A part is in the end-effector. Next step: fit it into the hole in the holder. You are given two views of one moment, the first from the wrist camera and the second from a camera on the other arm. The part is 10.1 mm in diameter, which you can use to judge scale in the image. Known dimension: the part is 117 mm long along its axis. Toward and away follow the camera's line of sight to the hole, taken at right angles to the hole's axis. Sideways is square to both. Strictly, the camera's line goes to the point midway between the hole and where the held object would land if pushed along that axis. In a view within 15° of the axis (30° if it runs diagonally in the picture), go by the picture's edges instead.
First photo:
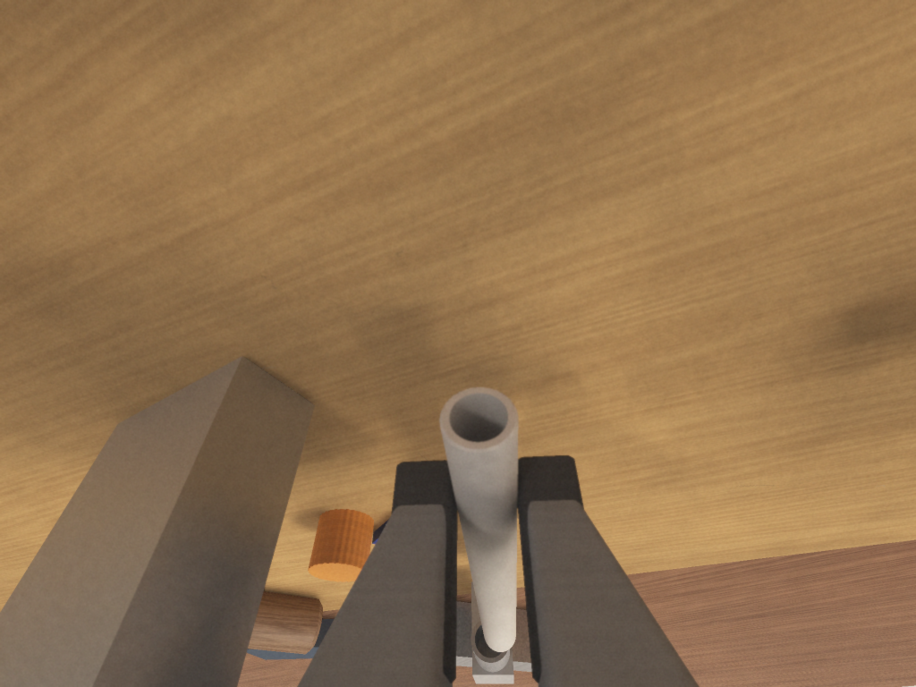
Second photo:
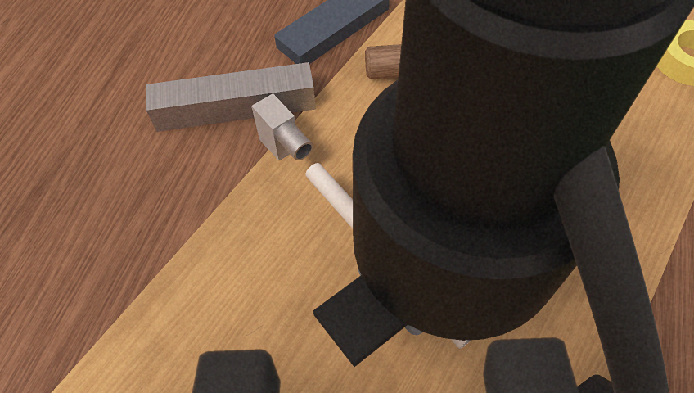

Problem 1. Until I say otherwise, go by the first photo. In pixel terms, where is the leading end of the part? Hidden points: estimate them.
[499, 633]

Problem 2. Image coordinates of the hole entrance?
[490, 639]

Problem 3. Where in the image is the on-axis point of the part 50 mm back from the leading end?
[494, 582]

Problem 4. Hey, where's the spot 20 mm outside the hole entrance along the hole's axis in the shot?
[487, 625]

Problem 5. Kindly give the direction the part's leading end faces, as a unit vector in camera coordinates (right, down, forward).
[0.09, 0.69, 0.71]

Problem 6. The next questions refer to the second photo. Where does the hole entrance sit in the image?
[303, 151]

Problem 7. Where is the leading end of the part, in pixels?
[313, 170]

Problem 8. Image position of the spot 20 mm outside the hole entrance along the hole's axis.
[325, 175]

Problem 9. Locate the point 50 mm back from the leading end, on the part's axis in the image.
[372, 236]

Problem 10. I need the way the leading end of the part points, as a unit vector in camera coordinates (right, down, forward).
[-0.61, -0.67, 0.41]

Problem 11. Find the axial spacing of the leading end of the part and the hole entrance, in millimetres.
13.5 mm

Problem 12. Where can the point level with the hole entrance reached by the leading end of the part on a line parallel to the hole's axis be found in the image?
[298, 153]

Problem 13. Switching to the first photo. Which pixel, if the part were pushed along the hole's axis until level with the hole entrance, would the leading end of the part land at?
[500, 642]

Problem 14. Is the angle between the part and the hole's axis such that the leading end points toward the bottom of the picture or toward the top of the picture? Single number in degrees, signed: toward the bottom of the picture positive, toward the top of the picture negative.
0.2

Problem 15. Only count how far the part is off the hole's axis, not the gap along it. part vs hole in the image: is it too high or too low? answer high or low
low

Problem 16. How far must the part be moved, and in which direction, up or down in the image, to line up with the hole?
0.9 mm up

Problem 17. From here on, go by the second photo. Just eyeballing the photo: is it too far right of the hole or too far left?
It's too far left.

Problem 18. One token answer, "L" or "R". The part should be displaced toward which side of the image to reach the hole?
R
